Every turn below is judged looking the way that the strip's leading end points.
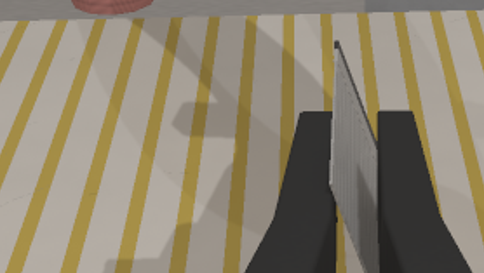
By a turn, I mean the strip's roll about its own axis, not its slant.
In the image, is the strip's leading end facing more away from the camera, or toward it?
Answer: away
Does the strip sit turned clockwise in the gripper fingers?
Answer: no
